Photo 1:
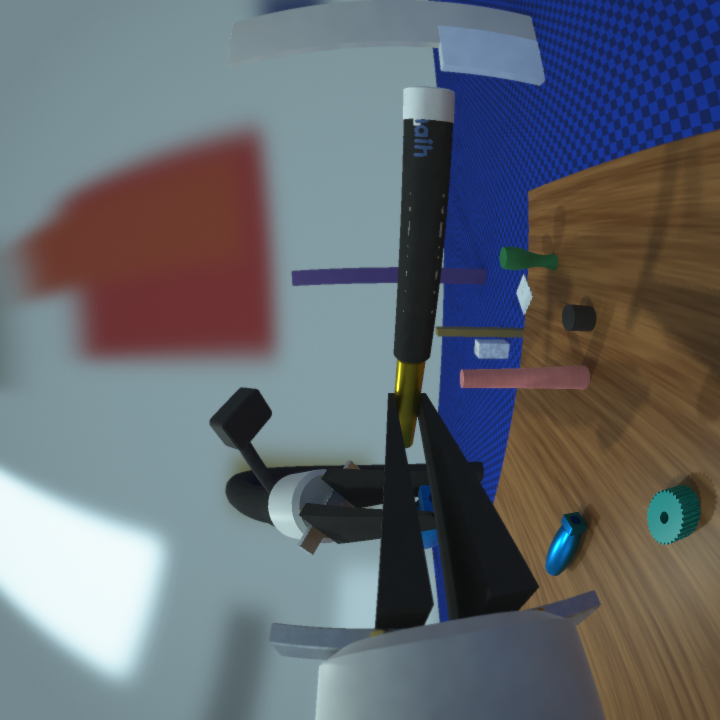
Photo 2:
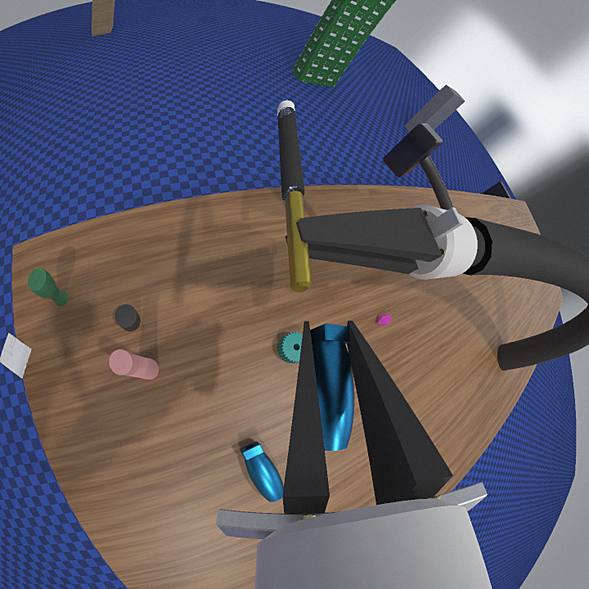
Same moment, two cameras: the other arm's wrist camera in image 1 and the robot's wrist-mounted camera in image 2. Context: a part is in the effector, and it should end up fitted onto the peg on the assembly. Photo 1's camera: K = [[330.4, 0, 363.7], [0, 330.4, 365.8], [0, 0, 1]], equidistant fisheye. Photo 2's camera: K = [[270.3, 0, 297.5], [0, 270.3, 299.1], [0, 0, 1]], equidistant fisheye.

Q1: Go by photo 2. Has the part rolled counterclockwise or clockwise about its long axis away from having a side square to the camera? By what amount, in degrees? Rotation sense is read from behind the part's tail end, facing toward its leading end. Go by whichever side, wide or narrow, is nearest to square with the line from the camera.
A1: 35 degrees clockwise
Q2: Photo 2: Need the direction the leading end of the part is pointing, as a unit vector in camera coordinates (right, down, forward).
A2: [0.00, -0.94, 0.34]
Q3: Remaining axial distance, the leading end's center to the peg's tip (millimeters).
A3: 14.7 mm
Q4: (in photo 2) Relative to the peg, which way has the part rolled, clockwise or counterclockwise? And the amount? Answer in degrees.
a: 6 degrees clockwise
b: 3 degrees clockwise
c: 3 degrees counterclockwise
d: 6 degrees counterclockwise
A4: b
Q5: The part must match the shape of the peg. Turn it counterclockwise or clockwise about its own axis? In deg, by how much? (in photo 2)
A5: 3 degrees counterclockwise
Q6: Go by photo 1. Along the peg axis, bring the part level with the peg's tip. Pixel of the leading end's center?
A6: (446, 483)
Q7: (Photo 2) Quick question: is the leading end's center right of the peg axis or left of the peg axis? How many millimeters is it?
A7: 12.5 mm right
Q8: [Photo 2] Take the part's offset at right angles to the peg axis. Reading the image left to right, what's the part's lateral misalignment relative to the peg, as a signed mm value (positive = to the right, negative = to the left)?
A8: +12.5 mm
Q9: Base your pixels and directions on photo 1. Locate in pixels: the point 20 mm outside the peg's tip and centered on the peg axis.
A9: (398, 464)
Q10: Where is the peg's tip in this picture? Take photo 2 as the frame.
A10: (301, 289)
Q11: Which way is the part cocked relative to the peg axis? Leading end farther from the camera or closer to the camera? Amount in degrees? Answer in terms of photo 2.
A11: 2 degrees farther
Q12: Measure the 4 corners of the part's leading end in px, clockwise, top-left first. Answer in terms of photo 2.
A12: (306, 331), (325, 323), (350, 326), (329, 334)
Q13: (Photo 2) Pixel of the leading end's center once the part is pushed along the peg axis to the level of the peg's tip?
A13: (325, 305)
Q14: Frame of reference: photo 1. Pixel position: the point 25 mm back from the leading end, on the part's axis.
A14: (433, 514)
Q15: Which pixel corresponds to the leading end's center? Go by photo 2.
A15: (327, 329)
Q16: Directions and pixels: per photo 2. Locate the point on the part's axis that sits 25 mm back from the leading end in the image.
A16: (329, 370)
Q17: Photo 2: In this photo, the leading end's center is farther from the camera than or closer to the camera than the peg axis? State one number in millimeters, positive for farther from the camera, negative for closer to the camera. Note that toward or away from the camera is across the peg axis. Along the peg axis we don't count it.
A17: 32.3
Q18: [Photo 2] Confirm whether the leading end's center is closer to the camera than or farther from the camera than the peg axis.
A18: farther
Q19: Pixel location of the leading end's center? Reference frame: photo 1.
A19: (440, 497)
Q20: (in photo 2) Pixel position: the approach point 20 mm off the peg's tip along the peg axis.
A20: (304, 328)
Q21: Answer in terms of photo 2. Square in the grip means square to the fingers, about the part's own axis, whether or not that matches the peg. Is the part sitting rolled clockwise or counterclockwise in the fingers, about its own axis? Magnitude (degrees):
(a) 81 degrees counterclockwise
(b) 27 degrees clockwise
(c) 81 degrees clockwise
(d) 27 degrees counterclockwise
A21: b
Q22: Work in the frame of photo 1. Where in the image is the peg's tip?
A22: (401, 444)
